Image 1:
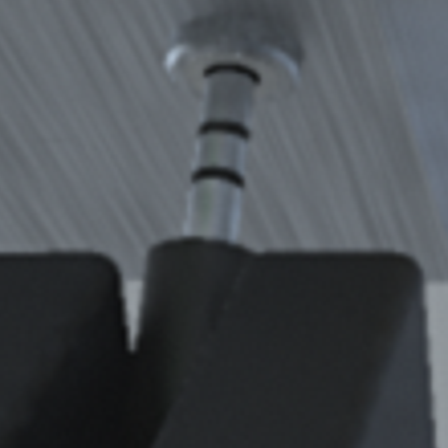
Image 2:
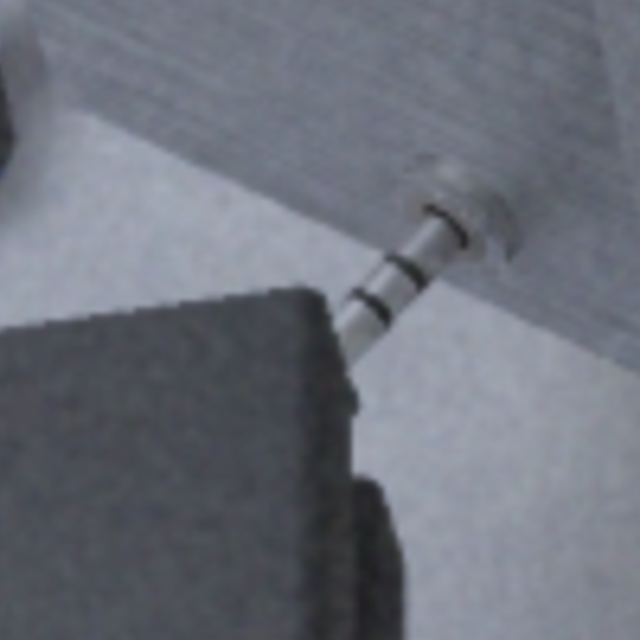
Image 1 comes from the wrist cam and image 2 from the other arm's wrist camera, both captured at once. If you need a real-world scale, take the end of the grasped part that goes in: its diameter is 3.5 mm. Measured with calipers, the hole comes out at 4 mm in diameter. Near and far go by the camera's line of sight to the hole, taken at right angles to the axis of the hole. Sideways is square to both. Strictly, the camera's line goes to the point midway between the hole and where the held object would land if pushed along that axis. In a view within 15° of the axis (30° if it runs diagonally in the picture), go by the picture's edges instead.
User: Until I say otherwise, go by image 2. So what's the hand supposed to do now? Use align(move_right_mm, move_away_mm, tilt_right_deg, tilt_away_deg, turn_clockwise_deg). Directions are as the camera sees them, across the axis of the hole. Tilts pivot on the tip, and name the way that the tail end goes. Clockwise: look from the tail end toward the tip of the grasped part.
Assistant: align(-0.1, 0.1, 0, 0, 0)

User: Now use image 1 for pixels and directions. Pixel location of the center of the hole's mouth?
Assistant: [232, 76]

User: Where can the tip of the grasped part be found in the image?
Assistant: [231, 77]

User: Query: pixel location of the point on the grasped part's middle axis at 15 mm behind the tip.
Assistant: [205, 277]

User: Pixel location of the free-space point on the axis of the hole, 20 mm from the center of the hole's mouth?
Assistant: [197, 346]

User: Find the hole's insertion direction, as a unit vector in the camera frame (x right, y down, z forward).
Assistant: [0.03, -0.94, 0.35]

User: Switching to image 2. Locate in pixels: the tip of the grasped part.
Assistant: [446, 229]

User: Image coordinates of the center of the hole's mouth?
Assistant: [445, 227]

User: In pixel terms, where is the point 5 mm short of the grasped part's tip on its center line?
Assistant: [398, 279]

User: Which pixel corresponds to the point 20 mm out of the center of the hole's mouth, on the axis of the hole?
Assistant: [247, 435]

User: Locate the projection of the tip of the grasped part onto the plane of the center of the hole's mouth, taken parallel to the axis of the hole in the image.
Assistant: [447, 228]

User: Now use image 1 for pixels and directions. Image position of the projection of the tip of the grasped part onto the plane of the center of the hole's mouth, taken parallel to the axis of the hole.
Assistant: [231, 75]
